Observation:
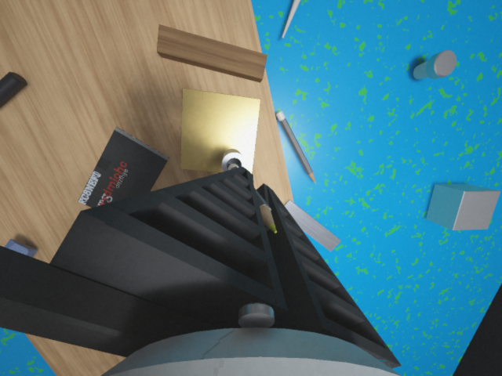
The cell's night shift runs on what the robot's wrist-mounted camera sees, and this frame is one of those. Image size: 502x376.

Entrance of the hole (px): (234, 165)
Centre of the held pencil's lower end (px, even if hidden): (233, 168)
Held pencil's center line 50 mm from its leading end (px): (249, 192)
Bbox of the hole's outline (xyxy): [227, 158, 241, 172]
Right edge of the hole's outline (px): (241, 165)
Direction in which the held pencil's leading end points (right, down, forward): [-0.24, -0.32, 0.92]
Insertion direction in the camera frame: [-0.12, -0.25, 0.96]
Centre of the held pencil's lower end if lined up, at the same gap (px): (235, 168)
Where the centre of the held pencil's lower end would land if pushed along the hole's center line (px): (232, 165)
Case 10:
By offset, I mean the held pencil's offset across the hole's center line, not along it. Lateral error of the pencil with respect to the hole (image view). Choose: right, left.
Left
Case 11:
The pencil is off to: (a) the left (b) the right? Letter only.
a
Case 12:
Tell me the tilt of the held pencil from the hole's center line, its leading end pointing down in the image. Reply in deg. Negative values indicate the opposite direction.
-5
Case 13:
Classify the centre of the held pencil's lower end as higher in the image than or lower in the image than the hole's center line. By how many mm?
Higher, 0.1 mm
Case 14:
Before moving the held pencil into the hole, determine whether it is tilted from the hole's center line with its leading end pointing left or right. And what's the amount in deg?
Left, 7 deg
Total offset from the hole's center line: 1.4 mm
